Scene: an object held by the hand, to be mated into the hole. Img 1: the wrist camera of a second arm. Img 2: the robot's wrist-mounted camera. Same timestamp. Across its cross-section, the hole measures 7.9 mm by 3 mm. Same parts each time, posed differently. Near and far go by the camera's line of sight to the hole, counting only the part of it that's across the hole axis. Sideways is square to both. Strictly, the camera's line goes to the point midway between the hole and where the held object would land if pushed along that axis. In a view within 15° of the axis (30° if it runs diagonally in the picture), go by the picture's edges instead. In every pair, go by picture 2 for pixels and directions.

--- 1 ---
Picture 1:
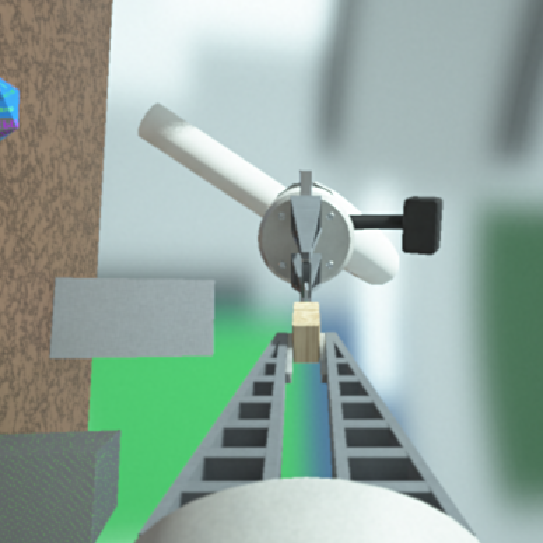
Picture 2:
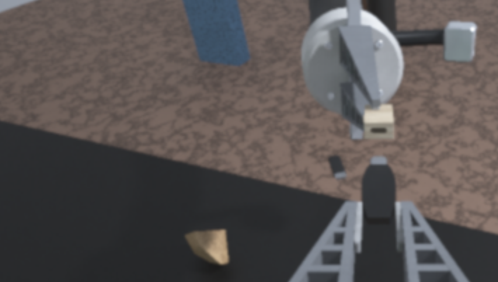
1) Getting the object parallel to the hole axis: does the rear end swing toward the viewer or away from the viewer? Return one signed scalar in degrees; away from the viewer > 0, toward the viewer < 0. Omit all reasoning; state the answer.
0
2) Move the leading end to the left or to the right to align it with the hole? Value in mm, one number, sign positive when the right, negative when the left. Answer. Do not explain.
0
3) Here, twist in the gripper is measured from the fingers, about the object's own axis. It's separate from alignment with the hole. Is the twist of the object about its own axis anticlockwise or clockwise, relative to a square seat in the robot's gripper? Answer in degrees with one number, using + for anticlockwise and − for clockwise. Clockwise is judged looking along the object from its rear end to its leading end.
0
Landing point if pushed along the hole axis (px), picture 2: x=378, y=130

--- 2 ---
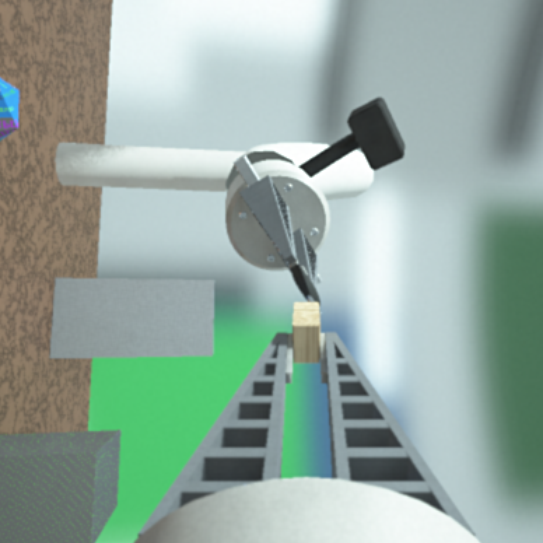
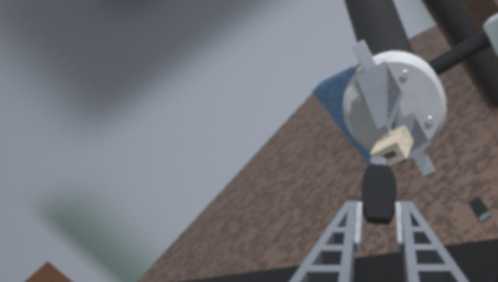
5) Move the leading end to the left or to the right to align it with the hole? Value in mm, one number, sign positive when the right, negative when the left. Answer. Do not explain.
3
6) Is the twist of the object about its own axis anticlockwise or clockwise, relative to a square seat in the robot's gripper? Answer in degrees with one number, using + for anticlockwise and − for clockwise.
-5
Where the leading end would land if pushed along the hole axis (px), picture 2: x=383, y=149

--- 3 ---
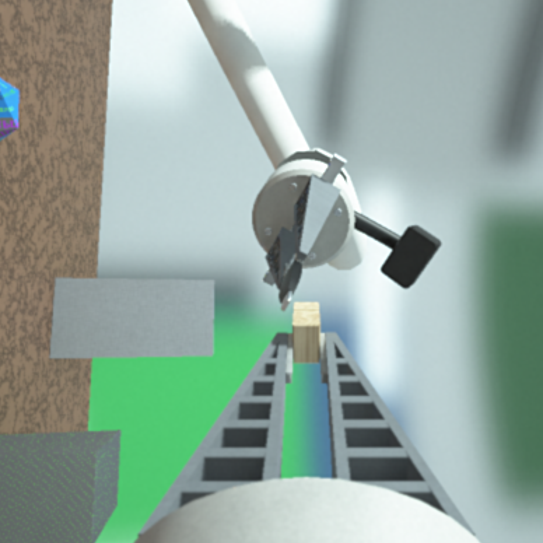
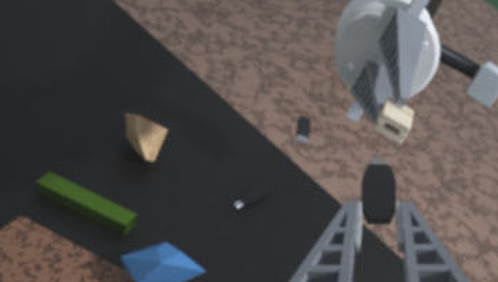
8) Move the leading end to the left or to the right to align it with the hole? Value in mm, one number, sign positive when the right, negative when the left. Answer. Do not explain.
2
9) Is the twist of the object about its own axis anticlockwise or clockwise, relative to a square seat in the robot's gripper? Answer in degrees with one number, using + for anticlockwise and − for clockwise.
0
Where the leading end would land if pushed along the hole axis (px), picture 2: x=383, y=144

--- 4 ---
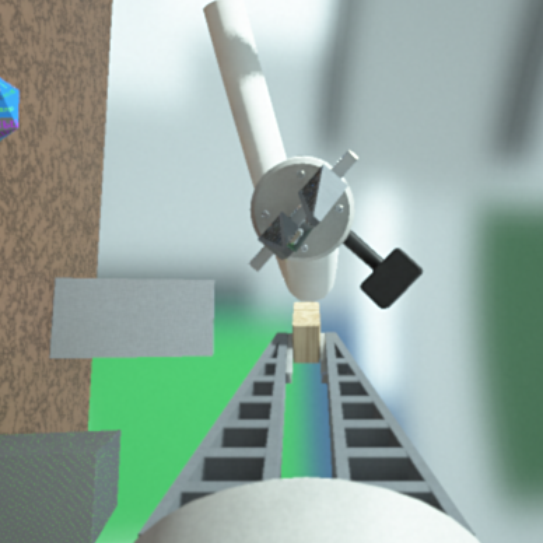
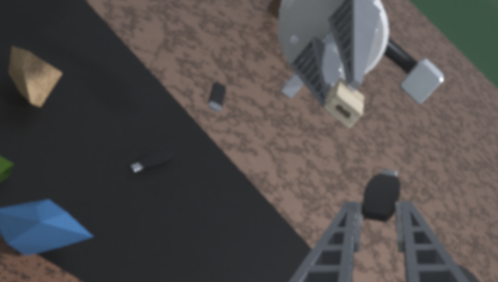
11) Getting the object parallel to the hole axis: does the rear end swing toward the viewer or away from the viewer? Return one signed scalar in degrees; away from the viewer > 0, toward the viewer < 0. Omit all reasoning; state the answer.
9
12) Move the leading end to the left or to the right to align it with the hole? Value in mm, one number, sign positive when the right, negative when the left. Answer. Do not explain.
-21
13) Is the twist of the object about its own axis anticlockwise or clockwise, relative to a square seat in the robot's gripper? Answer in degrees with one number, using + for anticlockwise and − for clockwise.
-7
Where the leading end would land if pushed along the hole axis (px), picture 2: x=388, y=159

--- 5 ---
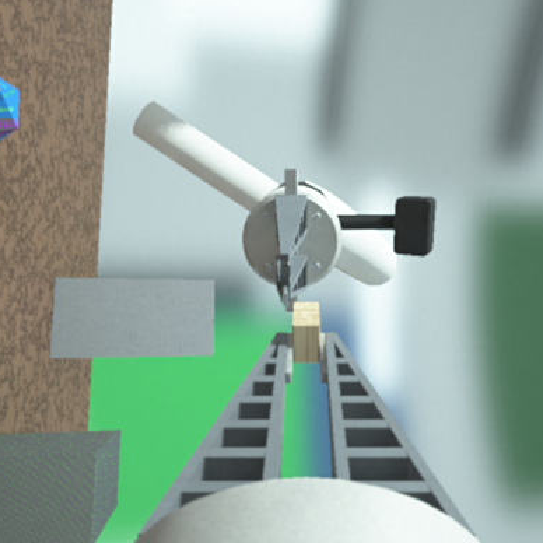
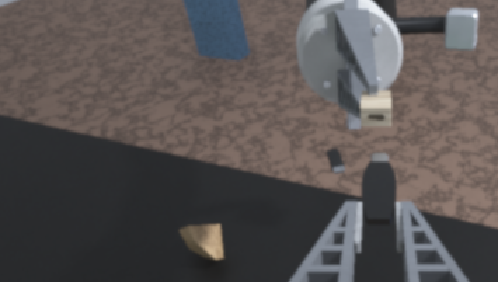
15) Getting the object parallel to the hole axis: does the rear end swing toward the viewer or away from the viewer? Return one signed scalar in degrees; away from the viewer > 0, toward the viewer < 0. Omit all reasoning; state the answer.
-2
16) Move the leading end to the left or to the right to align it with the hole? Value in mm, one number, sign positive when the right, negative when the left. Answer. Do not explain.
-2
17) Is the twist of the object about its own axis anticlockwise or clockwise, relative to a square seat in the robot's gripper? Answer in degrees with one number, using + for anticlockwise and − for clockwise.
0
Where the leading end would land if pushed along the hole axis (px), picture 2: x=379, y=135
